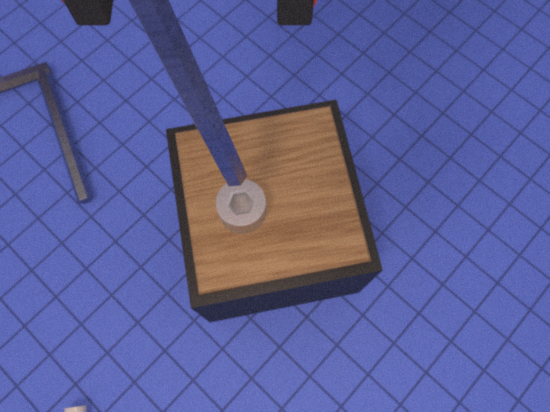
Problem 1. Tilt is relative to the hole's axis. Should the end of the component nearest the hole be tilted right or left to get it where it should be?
left
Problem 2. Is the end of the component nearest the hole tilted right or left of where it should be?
right
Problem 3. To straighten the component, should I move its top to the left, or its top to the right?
Top to the right
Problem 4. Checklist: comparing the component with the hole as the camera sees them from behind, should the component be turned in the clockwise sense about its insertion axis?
No
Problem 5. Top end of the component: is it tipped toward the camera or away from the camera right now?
away
